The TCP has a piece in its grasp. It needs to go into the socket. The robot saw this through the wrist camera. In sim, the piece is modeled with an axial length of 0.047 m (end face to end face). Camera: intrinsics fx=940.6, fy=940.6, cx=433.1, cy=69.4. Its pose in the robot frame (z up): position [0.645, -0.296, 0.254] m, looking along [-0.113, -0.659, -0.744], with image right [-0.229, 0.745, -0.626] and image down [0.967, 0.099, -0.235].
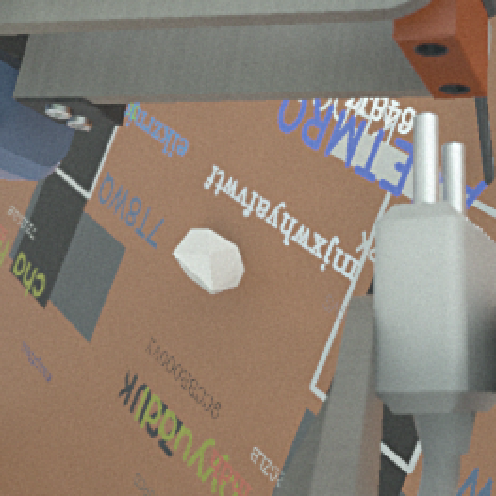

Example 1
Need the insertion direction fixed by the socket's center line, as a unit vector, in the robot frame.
[-0.95, -0.31, -0.07]

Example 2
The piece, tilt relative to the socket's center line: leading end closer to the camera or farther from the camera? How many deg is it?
closer, 2°

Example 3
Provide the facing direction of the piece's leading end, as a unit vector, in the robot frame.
[-0.94, -0.33, -0.02]

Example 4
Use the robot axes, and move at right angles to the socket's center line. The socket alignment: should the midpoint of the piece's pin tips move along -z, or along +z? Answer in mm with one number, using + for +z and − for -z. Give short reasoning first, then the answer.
Move right ≈ 0.3 mm, along [-0.20, 0.75, -0.63]
Move farther from the camera ≈ -3.8 mm, along [0.25, -0.58, -0.78]
z: 0.3 × -0.63 + -3.8 × -0.78 = 2.8 mm
=> 2.8

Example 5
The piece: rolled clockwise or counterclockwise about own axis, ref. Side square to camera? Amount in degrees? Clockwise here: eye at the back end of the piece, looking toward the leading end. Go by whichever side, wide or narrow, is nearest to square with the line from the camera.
counterclockwise, 14°

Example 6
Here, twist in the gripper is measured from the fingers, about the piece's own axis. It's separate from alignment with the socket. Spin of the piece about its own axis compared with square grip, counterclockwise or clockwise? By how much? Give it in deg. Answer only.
counterclockwise, 15°

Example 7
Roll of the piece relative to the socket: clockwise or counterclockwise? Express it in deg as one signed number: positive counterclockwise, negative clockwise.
2

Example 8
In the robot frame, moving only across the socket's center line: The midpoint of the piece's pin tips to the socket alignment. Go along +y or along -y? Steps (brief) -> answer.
Move right ≈ 0.3 mm, along [-0.20, 0.75, -0.63]
Move farther from the camera ≈ -3.8 mm, along [0.25, -0.58, -0.78]
y: 0.3 × 0.75 + -3.8 × -0.58 = 2.4 mm
=> +y

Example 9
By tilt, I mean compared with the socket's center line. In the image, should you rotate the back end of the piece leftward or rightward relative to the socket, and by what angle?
Leftward, 2°

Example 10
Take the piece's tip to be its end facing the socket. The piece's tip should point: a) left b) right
b

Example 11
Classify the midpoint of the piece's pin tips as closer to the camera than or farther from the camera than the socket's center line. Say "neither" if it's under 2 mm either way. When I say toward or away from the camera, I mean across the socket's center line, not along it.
farther

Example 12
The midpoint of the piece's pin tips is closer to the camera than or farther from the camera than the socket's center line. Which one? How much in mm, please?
farther, 3.8 mm

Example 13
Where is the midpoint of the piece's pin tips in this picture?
(440, 130)

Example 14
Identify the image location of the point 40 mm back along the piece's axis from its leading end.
(443, 369)

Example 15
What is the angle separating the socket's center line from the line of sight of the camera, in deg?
69°

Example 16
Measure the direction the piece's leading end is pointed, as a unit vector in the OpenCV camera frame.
[-0.01, -0.94, 0.34]

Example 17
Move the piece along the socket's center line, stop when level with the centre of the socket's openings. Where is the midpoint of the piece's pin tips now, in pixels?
(441, 78)

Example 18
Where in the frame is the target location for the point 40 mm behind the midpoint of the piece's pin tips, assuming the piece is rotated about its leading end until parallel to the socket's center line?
(433, 369)
